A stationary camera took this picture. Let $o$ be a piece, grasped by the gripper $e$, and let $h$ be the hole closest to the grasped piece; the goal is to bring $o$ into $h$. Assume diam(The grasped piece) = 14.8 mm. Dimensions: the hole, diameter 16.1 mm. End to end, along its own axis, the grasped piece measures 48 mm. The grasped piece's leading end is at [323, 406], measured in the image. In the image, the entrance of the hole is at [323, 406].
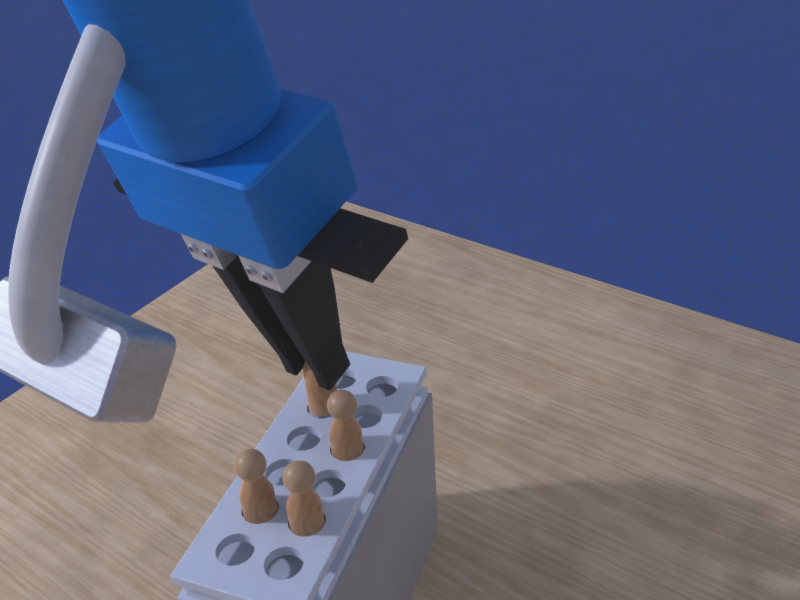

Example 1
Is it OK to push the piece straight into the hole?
Yes. It's lined up and straight, so slide it straight in.
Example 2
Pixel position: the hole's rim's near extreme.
[324, 418]
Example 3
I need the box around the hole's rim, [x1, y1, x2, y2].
[306, 395, 339, 418]
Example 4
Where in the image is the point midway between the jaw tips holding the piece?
[318, 368]
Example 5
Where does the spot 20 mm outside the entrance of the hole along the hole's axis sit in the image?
[318, 375]
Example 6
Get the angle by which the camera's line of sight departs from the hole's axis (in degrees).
47.6°
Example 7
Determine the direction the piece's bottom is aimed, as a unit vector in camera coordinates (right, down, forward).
[0.05, 0.81, 0.59]
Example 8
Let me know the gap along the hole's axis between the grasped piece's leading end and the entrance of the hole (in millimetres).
0.2 mm
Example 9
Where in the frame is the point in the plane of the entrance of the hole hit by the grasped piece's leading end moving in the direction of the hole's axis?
[323, 406]
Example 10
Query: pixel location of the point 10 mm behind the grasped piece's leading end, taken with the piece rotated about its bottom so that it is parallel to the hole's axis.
[321, 391]
